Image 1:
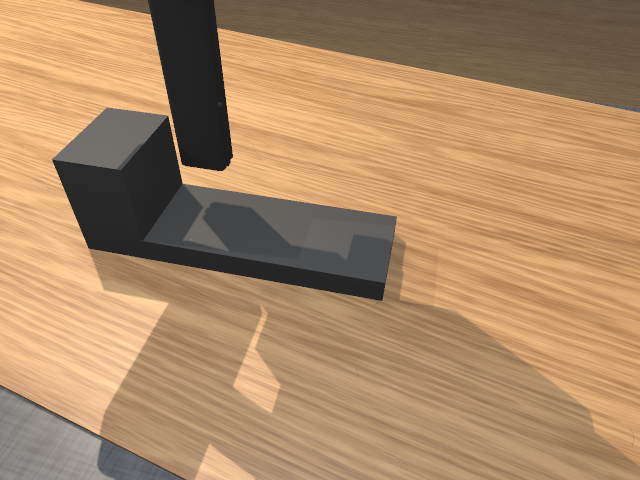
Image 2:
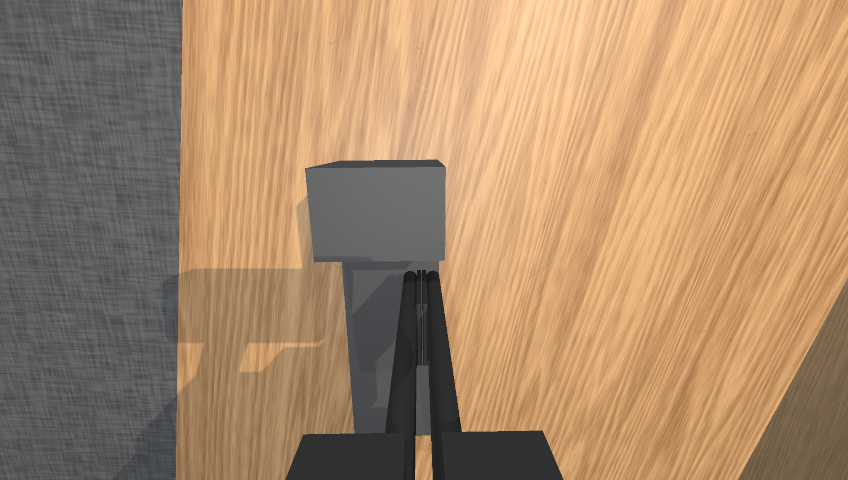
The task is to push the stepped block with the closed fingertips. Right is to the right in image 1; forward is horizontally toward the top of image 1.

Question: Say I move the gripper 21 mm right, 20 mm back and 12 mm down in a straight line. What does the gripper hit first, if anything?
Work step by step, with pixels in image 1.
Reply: Path of the gripper's tip: [207, 161] to [255, 216]
Height above the table: 30 mm to 17 mm
Nothing is in the way.
Answer: Nothing
